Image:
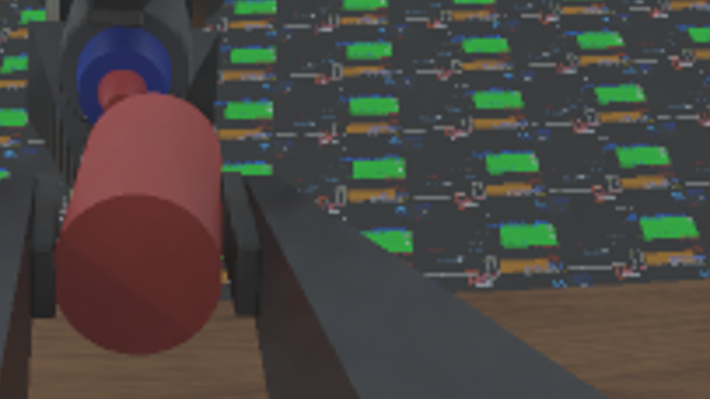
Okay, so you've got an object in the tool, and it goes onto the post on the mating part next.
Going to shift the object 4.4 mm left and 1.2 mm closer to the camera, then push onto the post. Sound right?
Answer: Yes. It's already straight, so go ahead.
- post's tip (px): (120, 109)
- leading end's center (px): (153, 158)
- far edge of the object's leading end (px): (149, 223)
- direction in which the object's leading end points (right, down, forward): [0.07, -0.14, 0.99]
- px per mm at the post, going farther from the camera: 7.5
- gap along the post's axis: 17.5 mm
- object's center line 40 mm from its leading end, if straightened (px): (151, 280)
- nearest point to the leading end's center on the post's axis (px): (117, 147)
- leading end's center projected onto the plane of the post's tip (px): (154, 119)
